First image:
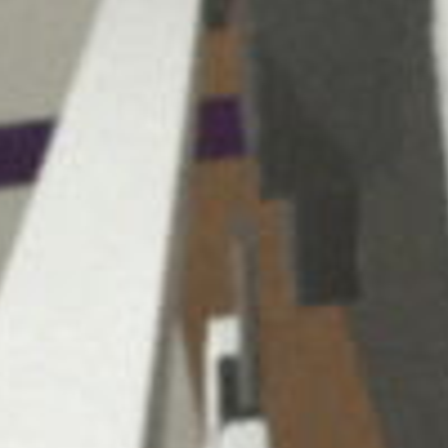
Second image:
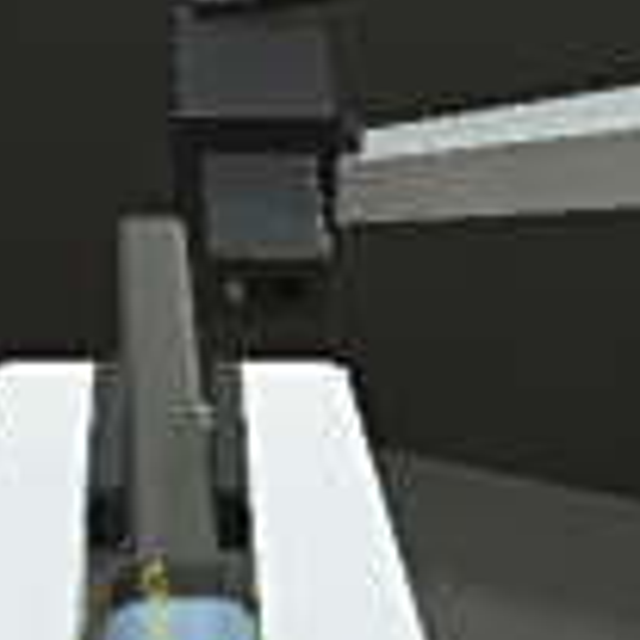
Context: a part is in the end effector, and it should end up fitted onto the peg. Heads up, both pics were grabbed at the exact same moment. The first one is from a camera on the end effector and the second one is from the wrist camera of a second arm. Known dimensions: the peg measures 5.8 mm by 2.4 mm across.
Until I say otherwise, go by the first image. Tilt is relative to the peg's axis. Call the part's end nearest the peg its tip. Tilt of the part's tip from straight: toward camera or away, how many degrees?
Away, 2°

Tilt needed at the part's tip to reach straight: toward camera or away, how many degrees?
Toward, 2°

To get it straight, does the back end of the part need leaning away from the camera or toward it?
Away from the camera

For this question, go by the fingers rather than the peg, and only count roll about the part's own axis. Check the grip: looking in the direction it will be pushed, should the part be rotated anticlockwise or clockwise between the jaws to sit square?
It should be rotated clockwise between the jaws.

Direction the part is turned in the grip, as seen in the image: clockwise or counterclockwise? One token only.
counterclockwise

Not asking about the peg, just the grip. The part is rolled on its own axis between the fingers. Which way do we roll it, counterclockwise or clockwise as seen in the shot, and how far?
Clockwise, 10°

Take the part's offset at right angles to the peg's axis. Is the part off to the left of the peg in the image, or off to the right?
It's off to the right.

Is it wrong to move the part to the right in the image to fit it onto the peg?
Yes

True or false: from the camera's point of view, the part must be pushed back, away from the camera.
True

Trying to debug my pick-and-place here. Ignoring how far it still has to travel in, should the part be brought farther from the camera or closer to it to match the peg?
Farther
